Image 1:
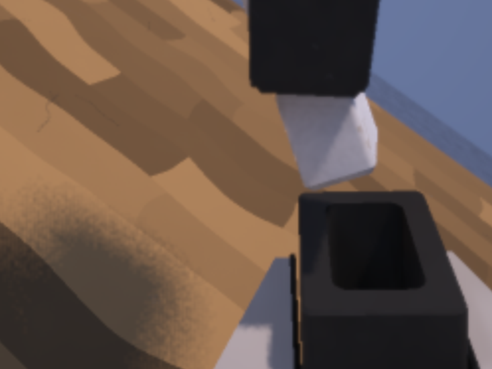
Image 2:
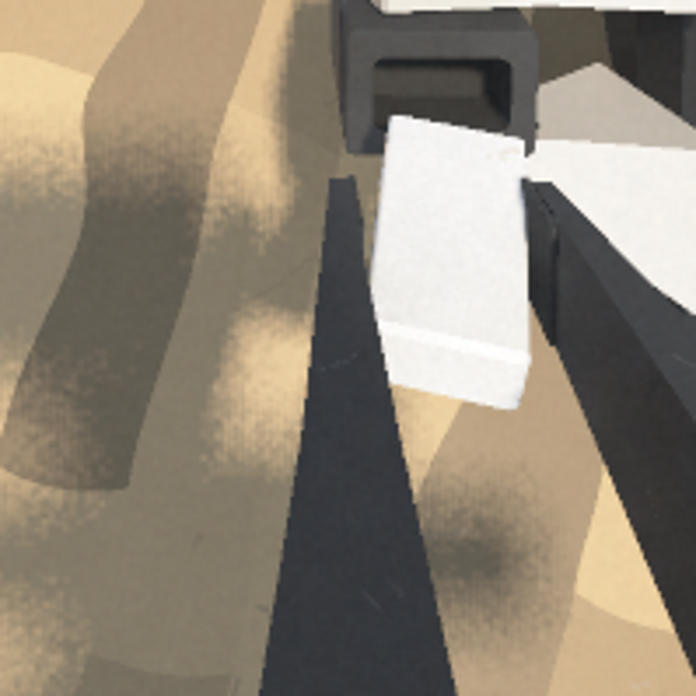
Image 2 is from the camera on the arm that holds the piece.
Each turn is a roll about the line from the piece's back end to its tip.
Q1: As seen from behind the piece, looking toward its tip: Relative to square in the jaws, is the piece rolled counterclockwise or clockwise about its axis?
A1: Clockwise
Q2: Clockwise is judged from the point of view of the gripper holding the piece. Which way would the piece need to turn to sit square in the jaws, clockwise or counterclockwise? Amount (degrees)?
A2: Counterclockwise, 4°
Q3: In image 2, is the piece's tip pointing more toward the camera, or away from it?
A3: Away
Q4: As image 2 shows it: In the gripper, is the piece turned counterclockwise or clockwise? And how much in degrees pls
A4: Clockwise, 4°
